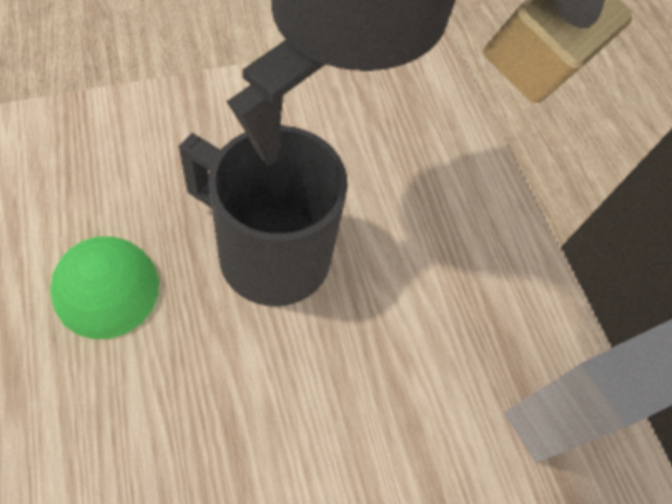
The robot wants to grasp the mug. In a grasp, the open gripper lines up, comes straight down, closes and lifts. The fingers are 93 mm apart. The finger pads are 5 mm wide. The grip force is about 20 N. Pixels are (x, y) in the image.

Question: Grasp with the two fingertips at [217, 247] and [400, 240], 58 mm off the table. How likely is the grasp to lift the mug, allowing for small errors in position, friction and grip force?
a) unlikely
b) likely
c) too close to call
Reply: a
